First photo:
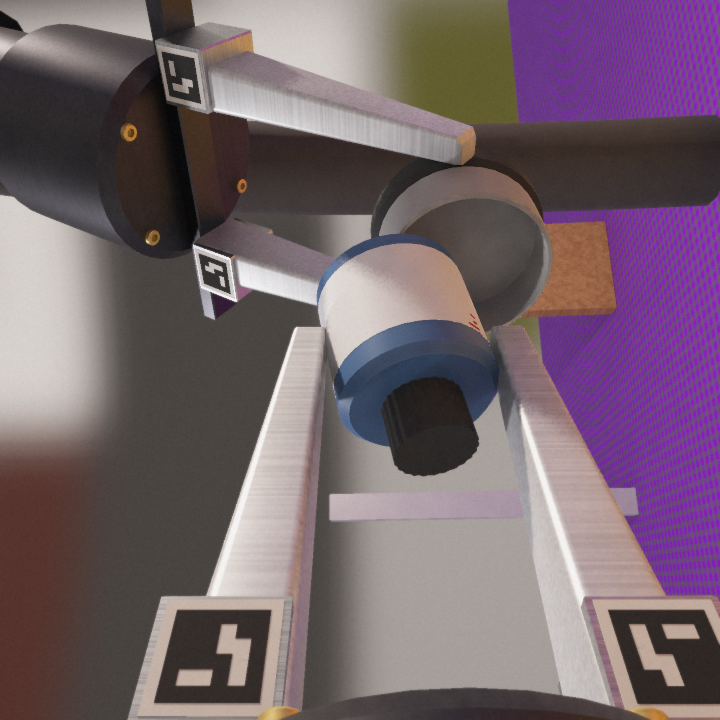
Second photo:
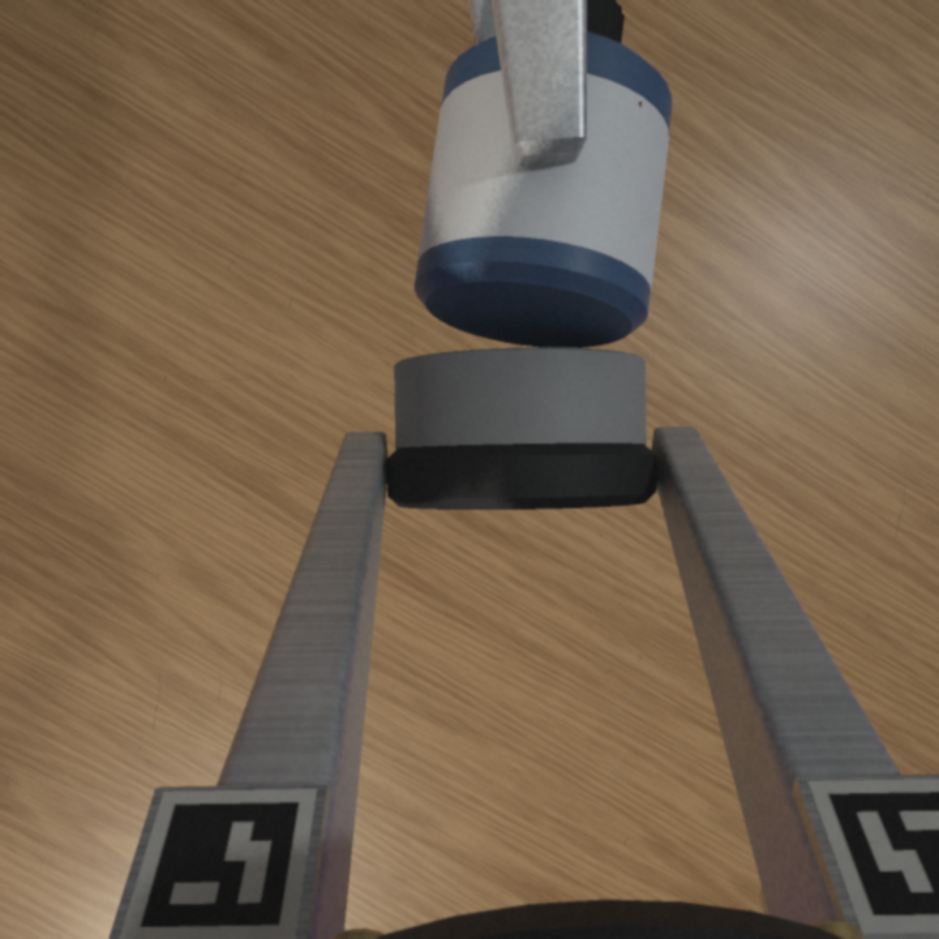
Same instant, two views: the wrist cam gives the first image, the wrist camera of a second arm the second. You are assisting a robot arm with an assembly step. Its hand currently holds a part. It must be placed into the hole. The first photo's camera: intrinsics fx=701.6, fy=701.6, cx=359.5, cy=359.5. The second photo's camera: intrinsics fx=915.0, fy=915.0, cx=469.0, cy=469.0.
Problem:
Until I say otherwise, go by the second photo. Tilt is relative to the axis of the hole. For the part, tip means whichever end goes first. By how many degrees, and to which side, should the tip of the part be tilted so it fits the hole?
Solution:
8.3° to the right

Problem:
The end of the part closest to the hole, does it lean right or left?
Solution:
It leans left.

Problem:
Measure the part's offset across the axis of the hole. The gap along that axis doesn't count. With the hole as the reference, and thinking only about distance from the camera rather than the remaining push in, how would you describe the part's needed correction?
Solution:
Further from the camera

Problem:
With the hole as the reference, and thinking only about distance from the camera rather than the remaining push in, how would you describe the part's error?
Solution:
Closer to the camera than the target

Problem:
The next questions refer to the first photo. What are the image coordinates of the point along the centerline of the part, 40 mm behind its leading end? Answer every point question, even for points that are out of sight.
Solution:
[426, 417]

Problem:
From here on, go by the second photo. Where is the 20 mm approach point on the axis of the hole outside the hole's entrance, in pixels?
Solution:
[516, 245]

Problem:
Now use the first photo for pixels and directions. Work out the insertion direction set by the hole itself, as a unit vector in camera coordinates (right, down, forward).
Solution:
[-0.05, -0.64, 0.77]

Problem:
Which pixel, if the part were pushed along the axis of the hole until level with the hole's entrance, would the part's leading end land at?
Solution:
[385, 276]

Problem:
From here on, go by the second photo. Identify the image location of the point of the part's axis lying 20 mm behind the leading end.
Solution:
[544, 190]

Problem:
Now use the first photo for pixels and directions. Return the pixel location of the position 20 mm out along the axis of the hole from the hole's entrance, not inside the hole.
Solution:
[482, 320]

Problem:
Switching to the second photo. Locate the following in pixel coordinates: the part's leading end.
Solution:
[527, 318]

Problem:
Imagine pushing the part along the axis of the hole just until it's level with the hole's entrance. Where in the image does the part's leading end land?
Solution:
[528, 347]

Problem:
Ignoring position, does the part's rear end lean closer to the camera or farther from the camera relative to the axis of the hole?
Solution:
Farther

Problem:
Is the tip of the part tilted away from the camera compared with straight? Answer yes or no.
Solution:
no

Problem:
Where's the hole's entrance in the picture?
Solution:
[518, 363]

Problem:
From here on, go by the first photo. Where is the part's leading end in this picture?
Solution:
[386, 286]

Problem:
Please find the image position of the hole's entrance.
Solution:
[467, 272]

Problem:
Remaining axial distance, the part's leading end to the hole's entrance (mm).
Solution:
4 mm
